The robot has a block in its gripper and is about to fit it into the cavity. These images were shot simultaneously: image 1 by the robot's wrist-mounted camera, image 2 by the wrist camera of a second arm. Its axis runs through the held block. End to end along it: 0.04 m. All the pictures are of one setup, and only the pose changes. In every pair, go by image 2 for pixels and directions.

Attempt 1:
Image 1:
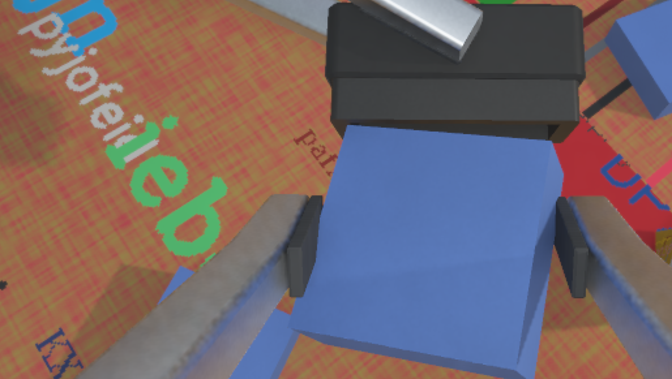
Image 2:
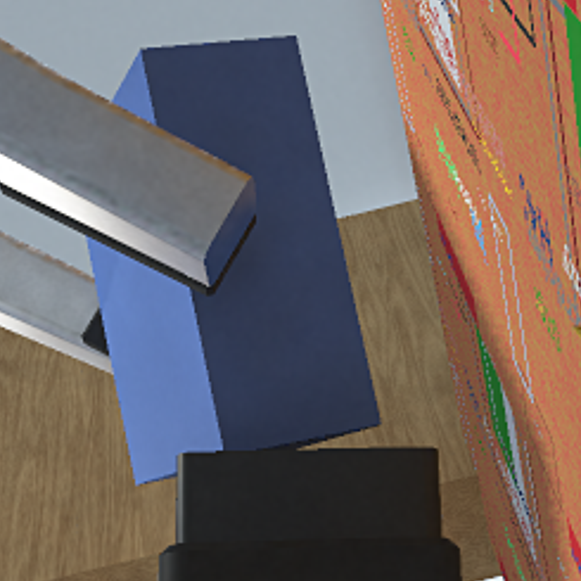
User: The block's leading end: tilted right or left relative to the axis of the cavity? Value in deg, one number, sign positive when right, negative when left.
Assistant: 11
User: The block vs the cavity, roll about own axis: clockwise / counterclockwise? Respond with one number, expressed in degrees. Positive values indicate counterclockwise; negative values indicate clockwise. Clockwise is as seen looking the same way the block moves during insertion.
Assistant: 18
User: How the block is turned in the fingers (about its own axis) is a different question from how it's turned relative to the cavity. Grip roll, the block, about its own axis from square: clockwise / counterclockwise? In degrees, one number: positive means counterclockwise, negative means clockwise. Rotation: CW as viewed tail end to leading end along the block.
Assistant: 17
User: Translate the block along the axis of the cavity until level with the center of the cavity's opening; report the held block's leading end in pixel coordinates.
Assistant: (245, 502)

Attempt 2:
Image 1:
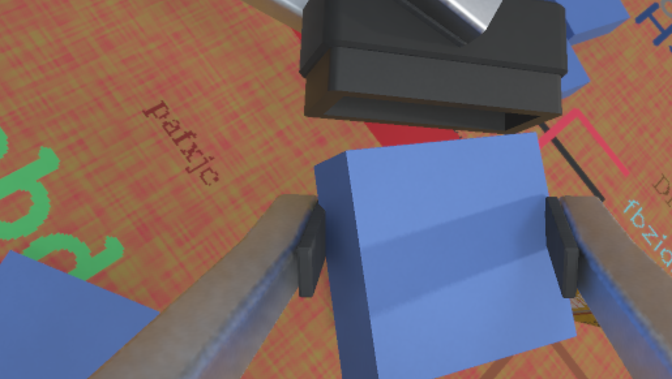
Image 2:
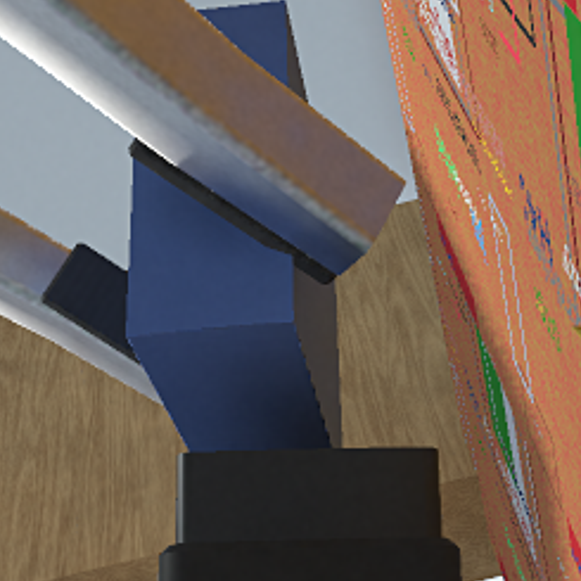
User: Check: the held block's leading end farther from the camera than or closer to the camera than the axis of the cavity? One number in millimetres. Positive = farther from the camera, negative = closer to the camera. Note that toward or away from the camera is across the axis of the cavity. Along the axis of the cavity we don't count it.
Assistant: -3.1
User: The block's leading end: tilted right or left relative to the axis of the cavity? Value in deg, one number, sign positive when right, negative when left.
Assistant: 0
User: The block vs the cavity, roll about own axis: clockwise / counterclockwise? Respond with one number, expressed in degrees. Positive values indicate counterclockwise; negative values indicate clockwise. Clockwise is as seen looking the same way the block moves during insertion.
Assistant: -7
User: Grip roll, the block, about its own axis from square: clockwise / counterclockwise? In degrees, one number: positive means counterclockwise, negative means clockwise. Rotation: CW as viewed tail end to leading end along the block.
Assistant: -29
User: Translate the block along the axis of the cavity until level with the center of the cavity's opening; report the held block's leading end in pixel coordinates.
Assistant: (248, 496)

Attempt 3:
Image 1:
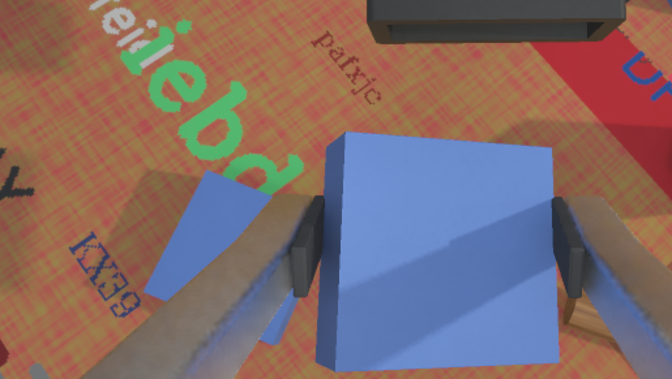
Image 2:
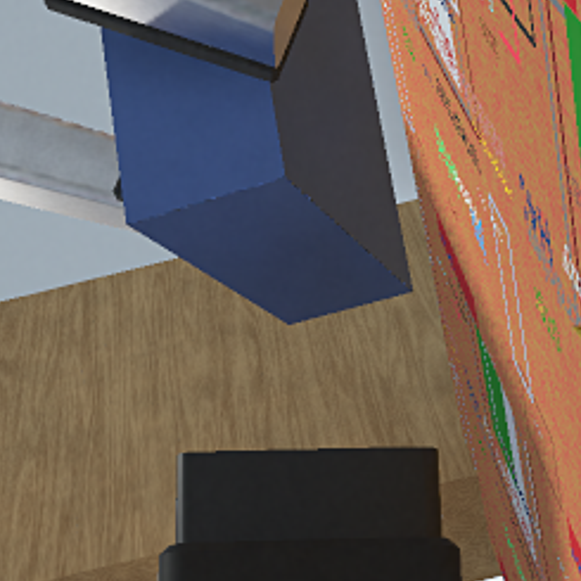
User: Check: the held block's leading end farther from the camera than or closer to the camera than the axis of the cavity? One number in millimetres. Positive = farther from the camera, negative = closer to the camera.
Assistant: -11.2
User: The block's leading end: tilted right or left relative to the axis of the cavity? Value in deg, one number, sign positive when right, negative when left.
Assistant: 8
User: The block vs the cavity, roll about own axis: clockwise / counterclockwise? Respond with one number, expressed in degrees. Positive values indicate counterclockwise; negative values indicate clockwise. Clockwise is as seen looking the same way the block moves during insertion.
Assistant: -21
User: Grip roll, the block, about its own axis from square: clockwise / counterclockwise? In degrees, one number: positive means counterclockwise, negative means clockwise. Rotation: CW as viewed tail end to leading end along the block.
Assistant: -21
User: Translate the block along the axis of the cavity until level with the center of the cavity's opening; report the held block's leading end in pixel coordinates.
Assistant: (290, 479)

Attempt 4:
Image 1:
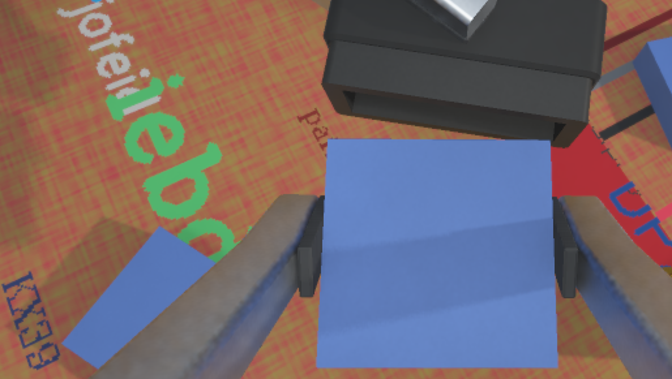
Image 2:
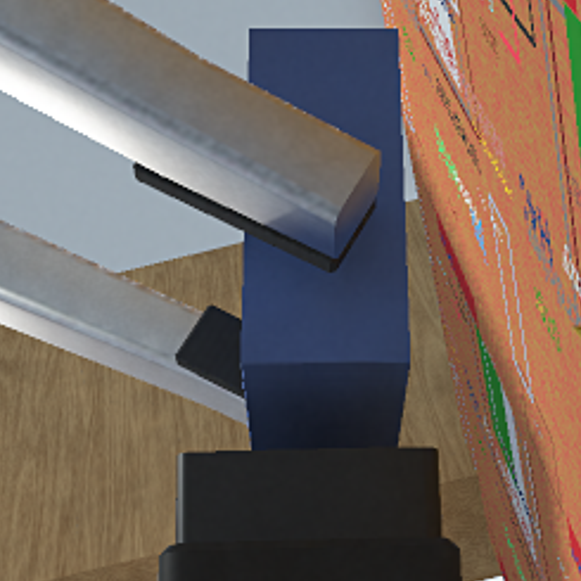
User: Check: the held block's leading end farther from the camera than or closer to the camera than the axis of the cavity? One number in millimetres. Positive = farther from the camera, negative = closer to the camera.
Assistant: -1.8
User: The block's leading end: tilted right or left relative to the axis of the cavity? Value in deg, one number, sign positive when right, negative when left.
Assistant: -1
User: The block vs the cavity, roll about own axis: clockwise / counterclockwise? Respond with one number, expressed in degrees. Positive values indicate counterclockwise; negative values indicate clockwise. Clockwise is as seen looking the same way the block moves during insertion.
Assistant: 0
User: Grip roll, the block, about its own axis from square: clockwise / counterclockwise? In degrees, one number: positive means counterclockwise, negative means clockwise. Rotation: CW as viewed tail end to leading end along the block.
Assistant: 0
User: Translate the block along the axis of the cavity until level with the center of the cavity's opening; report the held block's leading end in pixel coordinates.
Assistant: (325, 497)
